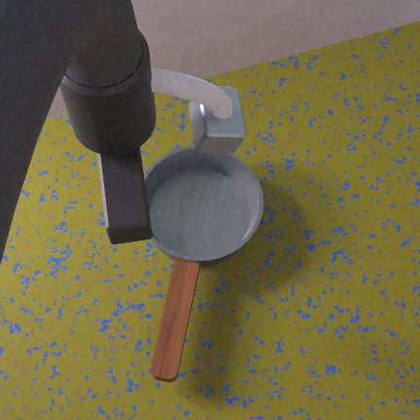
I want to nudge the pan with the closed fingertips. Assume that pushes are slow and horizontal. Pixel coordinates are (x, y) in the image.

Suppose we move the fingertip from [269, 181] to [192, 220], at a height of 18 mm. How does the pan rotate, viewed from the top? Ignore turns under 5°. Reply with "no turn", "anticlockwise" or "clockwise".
no turn
